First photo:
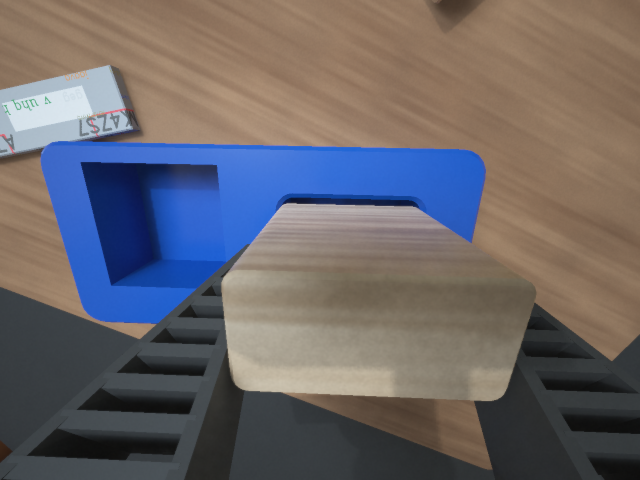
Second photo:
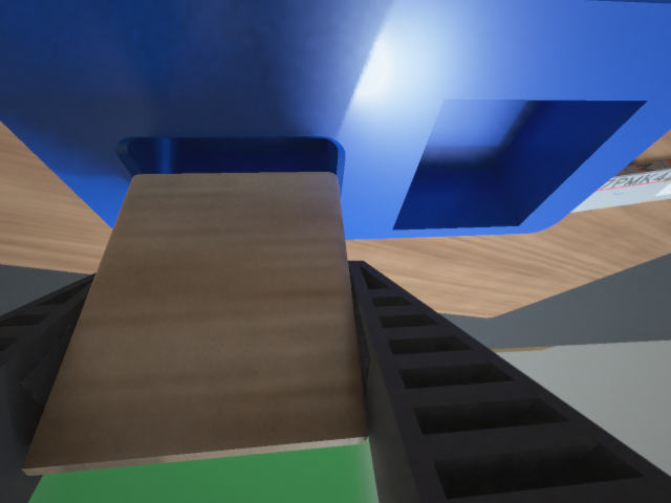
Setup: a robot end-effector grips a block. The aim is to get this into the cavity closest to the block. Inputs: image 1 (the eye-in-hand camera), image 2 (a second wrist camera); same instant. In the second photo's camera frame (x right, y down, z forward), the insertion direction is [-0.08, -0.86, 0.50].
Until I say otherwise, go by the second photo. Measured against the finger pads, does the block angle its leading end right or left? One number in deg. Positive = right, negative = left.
0
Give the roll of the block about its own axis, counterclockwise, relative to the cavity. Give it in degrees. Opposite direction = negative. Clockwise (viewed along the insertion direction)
0
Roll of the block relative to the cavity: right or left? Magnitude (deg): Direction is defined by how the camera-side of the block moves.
0 degrees
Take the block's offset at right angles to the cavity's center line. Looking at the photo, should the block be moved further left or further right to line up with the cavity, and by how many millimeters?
Further left, 1.4 mm
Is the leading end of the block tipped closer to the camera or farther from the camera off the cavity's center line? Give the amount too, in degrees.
0 degrees
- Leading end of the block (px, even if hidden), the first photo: (347, 238)
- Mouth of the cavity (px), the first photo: (349, 235)
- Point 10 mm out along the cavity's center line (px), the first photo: (351, 243)
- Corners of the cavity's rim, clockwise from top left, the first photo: (280, 197), (423, 201), (413, 270), (281, 266)
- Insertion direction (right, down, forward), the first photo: [0.03, -0.32, 0.95]
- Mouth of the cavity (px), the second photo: (244, 184)
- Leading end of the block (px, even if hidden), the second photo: (246, 204)
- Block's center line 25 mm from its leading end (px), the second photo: (239, 276)
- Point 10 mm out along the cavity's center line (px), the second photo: (241, 208)
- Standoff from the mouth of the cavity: 7.4 mm
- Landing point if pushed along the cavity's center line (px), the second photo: (248, 186)
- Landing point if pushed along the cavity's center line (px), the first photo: (346, 233)
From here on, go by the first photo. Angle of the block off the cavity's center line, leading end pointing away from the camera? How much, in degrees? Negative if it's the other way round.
0
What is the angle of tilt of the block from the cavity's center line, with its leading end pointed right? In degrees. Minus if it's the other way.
0
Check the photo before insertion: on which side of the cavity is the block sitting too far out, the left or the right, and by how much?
The left, 0.8 mm
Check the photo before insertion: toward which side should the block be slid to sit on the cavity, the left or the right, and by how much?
The right, 0.8 mm
